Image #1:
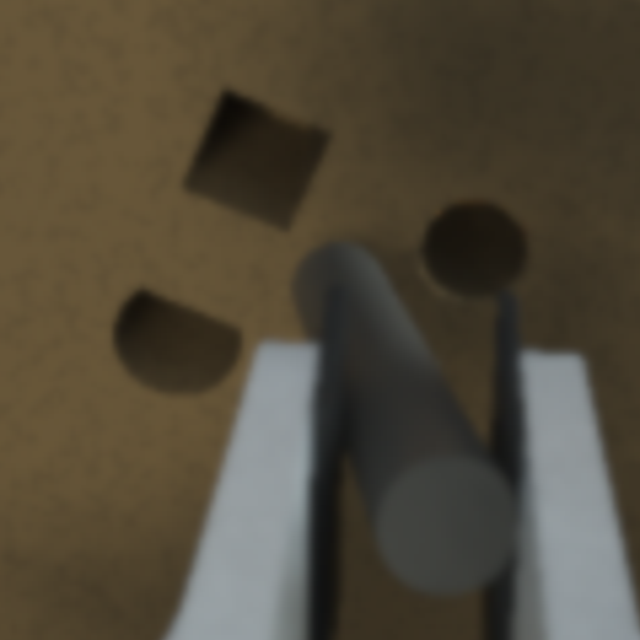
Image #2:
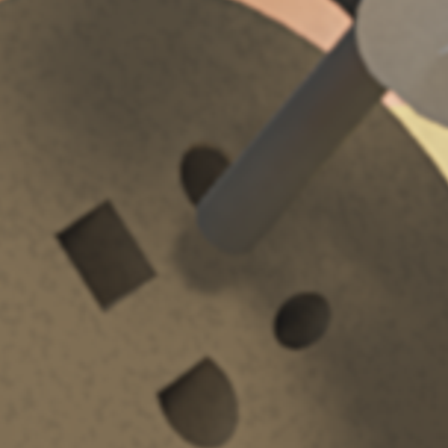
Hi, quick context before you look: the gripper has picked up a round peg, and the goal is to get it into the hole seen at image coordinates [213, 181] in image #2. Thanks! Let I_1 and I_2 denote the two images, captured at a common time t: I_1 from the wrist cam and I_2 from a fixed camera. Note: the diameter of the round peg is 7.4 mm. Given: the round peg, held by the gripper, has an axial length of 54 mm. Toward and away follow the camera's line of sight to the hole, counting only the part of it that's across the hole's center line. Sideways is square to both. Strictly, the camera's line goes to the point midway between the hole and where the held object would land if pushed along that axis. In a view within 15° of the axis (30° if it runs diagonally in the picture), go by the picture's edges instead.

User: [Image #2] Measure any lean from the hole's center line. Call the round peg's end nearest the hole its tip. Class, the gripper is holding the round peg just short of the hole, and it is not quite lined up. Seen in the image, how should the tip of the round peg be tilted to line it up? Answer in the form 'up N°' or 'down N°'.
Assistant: up 15°

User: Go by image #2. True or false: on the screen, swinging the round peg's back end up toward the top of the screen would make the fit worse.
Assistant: True

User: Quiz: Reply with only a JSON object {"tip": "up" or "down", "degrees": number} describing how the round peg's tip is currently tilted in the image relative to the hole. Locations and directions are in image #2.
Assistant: {"tip": "down", "degrees": 15}

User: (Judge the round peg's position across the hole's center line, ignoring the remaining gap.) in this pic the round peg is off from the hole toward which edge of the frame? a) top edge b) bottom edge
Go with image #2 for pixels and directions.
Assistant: b

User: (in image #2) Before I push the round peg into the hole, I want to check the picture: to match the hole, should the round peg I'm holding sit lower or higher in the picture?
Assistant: higher

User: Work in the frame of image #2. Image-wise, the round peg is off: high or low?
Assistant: Low

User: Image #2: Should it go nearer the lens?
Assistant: No
